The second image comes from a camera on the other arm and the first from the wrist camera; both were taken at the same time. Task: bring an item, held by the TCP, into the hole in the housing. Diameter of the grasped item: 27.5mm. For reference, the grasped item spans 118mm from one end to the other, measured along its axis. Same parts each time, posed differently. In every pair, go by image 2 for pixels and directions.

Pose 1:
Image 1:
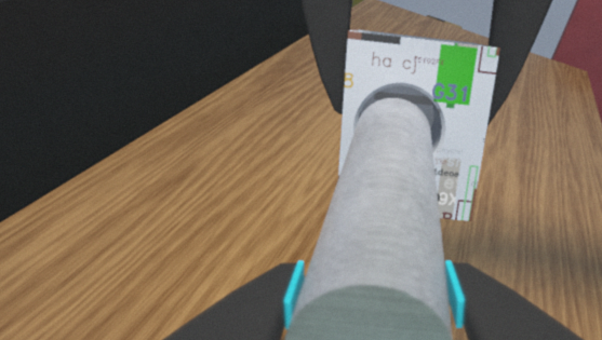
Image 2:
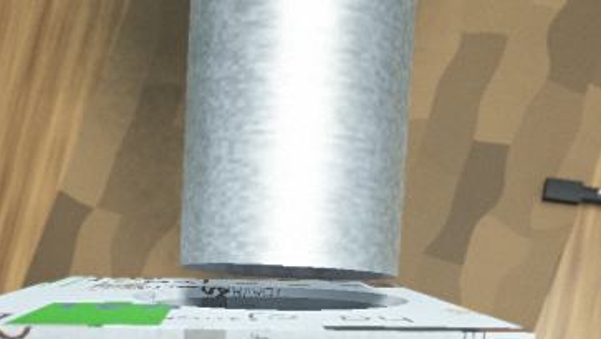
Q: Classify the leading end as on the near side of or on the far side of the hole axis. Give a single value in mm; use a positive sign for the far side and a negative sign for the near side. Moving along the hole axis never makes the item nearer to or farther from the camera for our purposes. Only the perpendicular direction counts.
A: 1.8
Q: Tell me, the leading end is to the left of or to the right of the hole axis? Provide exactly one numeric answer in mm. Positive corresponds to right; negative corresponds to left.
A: 2.2
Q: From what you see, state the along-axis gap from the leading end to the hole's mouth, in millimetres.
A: 2.9 mm

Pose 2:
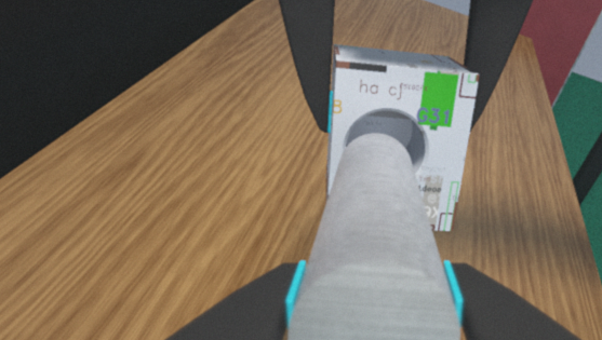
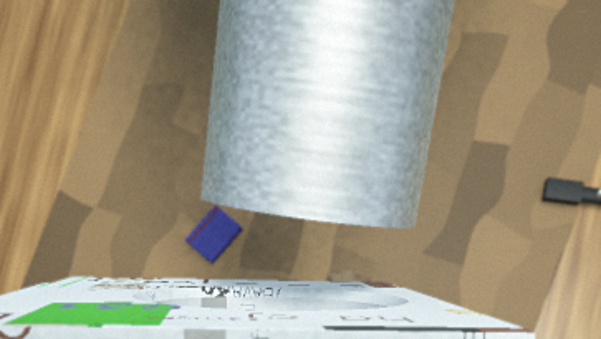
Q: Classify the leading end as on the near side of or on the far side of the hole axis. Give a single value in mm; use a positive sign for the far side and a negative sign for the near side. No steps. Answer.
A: 4.6
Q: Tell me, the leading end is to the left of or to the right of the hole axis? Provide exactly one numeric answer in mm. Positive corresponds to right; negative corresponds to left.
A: 4.4
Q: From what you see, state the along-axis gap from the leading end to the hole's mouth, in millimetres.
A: 10.6 mm

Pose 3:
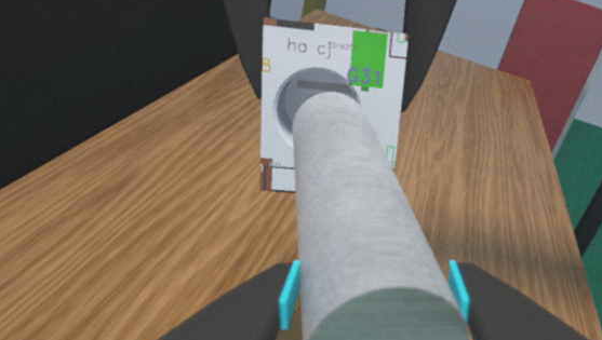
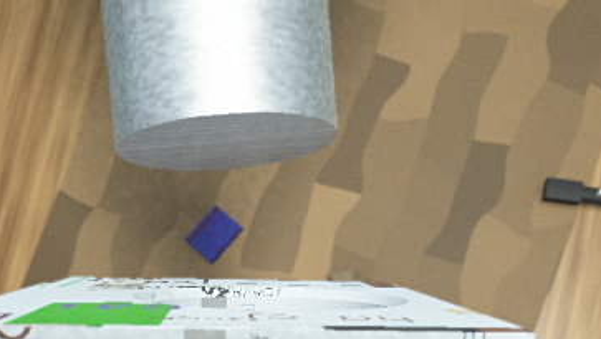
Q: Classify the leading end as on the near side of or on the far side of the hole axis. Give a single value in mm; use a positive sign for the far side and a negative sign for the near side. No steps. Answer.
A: 3.2
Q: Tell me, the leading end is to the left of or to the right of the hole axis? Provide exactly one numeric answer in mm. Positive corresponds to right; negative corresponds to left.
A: -5.6
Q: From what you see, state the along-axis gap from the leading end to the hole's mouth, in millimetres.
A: 18.4 mm

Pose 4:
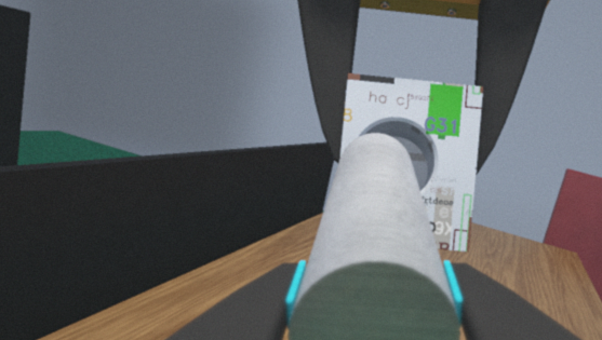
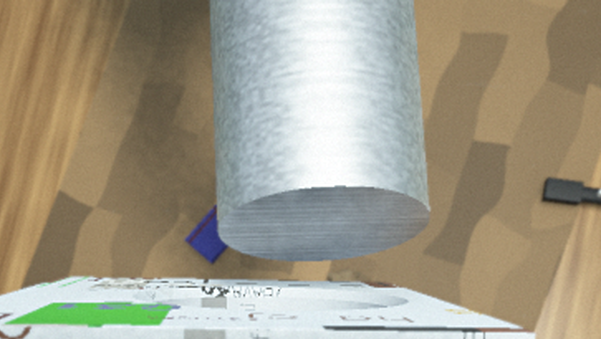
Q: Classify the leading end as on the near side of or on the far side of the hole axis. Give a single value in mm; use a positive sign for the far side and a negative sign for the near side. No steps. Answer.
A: 6.2
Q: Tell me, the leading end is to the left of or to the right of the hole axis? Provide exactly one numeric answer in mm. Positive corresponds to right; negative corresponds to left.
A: 6.5
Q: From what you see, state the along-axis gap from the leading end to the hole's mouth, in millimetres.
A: 8.5 mm

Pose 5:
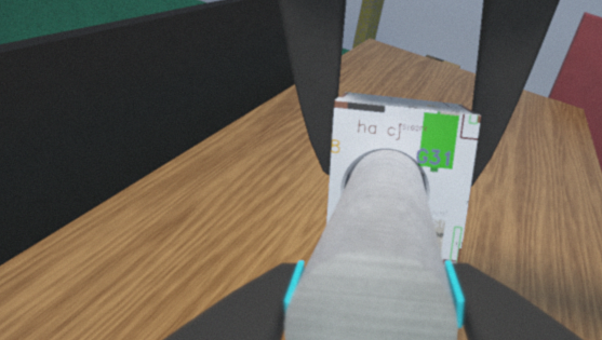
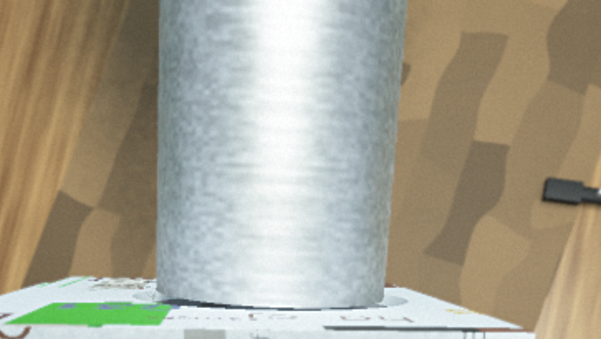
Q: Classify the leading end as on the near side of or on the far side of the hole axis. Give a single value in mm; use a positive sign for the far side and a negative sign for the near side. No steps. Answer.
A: -2.9
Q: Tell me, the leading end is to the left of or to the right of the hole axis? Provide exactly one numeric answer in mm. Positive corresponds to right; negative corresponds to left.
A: -0.1
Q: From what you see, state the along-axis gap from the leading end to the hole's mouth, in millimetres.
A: 0.7 mm
